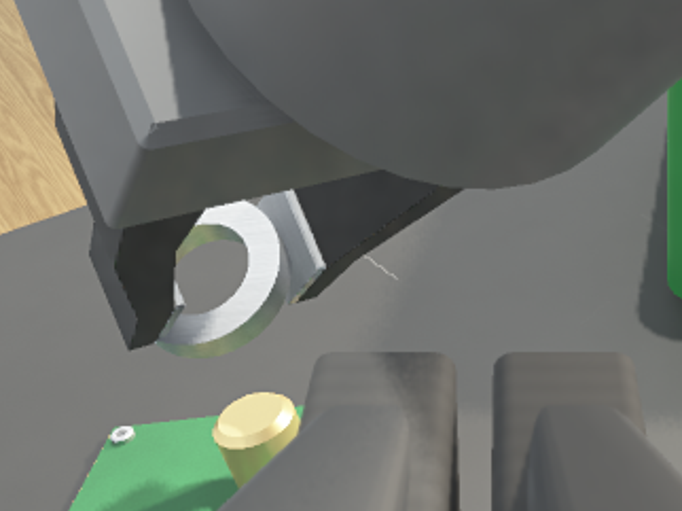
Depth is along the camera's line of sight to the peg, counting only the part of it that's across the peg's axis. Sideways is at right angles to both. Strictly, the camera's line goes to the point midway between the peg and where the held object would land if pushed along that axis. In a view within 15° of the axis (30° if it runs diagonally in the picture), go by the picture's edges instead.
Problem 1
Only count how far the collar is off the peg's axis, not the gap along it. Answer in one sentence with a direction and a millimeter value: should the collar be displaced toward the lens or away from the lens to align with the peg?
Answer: It should be displaced 3.2 mm toward the lens.
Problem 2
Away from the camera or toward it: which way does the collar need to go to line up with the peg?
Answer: toward
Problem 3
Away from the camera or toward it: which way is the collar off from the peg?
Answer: away
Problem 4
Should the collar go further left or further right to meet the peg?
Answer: left
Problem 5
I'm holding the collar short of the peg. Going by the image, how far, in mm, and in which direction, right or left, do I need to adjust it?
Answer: 4.6 mm, left
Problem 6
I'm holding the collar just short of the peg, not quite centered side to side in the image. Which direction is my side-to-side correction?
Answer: Leftward.
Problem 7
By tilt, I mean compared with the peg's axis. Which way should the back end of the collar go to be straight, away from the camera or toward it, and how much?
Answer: Away from the camera, 25.8 degrees.
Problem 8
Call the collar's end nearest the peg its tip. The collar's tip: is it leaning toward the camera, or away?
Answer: away
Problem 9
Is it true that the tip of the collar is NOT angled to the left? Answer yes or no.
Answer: yes
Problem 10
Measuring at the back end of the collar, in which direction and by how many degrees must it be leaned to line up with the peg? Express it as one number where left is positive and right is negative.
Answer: -11.2°
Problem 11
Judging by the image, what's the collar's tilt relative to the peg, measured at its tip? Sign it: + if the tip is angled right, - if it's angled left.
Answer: 11.2°
